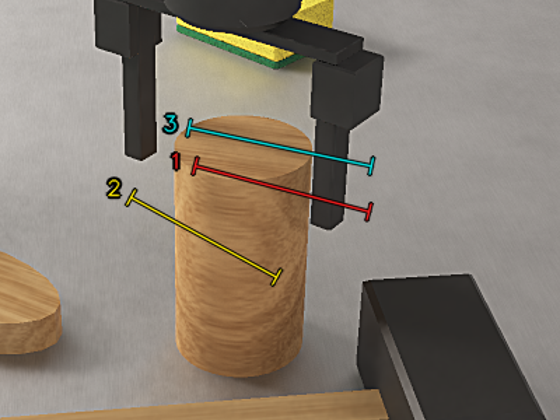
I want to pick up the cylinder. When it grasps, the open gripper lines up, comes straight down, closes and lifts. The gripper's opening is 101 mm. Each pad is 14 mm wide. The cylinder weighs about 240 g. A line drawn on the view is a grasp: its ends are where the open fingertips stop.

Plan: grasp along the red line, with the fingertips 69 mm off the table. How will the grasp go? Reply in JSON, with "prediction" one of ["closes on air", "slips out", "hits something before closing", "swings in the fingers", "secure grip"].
{"prediction": "closes on air"}
